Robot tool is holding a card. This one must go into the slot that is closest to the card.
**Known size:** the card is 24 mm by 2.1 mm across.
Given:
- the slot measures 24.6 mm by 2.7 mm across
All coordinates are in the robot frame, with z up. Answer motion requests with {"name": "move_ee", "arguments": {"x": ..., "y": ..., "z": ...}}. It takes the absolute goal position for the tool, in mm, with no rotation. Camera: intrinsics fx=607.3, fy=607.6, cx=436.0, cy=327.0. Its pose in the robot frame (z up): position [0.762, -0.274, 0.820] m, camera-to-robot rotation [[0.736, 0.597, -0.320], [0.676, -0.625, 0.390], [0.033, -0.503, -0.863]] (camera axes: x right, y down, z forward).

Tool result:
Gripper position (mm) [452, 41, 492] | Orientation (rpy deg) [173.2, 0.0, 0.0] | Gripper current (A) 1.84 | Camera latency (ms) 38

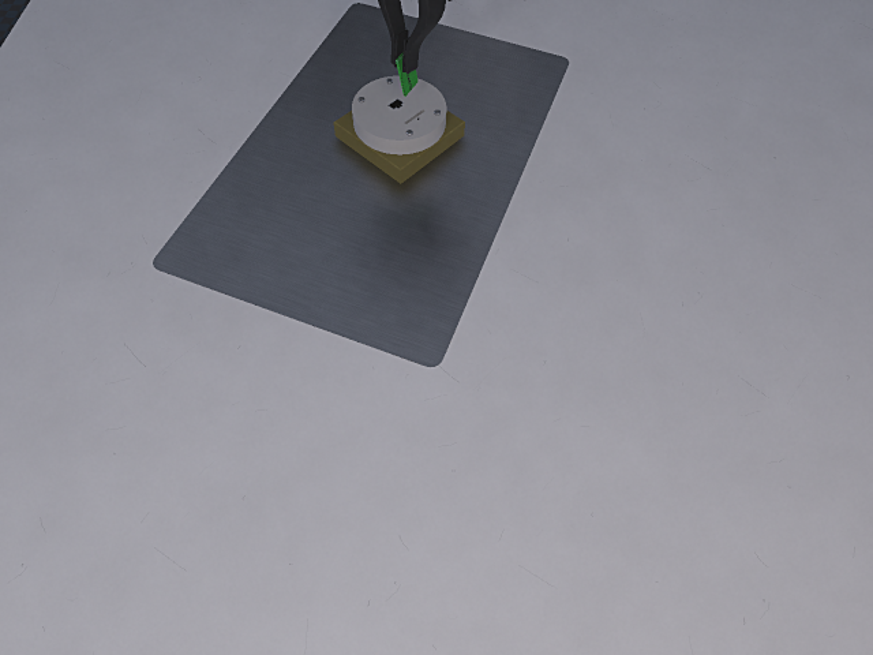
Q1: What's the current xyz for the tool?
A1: [452, 41, 492]
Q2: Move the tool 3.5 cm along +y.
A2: {"name": "move_ee", "arguments": {"x": 452, "y": 76, "z": 492}}
